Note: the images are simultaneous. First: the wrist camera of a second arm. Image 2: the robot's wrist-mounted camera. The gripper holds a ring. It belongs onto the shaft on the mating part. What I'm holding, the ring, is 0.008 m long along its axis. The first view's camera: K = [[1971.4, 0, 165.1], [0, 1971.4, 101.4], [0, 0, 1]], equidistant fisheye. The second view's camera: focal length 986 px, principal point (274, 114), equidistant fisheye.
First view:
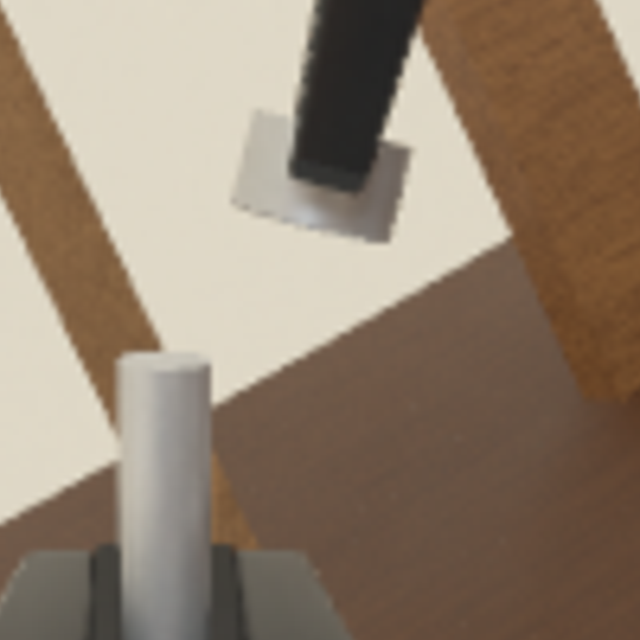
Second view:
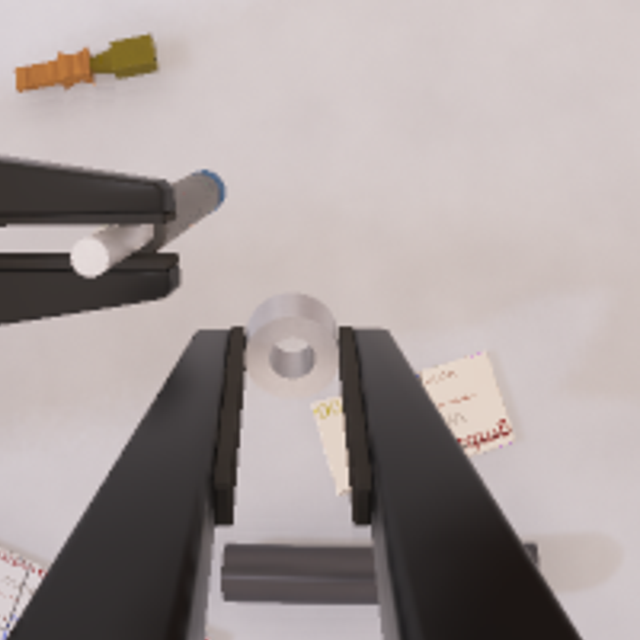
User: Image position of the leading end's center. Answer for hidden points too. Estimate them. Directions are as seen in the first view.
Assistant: (309, 224)
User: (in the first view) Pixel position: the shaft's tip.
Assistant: (165, 360)
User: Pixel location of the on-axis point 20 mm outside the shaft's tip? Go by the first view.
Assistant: (165, 54)
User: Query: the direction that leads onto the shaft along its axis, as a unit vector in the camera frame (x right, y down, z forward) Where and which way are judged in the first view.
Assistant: [0.00, 1.00, 0.08]
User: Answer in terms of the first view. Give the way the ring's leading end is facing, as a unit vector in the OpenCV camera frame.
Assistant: [-0.24, 0.97, 0.01]
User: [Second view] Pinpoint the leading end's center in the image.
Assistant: (292, 332)
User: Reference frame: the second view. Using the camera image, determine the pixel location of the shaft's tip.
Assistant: (89, 257)
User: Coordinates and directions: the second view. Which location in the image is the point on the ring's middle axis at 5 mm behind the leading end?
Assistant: (292, 348)
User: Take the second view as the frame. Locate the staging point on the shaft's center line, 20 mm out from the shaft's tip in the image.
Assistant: (48, 280)
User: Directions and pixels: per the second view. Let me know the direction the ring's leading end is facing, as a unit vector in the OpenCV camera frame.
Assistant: [0.01, -0.25, 0.97]
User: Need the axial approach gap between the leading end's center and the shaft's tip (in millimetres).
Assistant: 4.6
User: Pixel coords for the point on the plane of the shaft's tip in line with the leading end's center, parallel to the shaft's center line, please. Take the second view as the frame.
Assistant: (294, 325)
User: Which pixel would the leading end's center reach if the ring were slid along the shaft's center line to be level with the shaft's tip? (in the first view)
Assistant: (309, 280)
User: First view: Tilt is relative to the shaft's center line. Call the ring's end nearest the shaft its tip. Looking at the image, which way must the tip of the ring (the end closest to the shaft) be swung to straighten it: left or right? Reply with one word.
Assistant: right
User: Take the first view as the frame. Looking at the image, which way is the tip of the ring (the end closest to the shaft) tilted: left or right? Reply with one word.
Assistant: left
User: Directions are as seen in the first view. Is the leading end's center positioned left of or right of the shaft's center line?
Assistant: Right
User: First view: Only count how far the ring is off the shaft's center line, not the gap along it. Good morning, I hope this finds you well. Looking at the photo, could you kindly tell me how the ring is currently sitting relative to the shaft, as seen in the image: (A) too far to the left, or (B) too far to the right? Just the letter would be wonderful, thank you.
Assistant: B
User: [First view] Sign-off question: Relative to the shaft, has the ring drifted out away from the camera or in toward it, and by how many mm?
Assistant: Out away from the camera, 31.7 mm
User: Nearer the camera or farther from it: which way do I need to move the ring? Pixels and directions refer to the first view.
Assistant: Nearer the camera.
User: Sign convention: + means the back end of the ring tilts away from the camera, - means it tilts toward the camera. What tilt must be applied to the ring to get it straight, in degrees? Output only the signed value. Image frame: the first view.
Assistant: -4
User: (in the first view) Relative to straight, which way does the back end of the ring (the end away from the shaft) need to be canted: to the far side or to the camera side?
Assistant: Camera side
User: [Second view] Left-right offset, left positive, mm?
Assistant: -31.9 mm
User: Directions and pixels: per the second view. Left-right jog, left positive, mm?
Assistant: 31.9 mm
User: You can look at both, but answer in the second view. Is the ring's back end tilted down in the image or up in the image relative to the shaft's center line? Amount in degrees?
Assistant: 13° down
